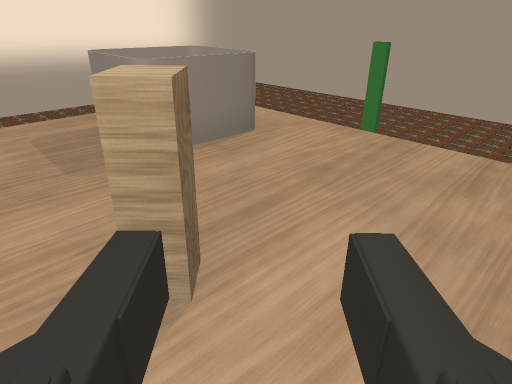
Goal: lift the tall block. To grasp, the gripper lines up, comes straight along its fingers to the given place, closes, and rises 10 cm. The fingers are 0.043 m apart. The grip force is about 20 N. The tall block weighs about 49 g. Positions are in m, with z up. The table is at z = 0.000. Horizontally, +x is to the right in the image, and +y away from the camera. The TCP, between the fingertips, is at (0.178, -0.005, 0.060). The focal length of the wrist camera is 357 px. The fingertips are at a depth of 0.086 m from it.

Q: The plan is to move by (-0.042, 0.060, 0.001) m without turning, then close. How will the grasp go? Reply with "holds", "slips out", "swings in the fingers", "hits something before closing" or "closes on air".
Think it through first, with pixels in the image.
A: Open fingertips: (93, 168) and (203, 170)
Their height above the table: 0.061 m
Way in: clear.
The fingers overlap it by 0.008 m from their tips.
Width at the pads: 0.026 m
Once gripped, the pads press on it head-on.
Weight: about 49 g
Center of mass: (157, 189)
The pads can hold that.
Answer: holds
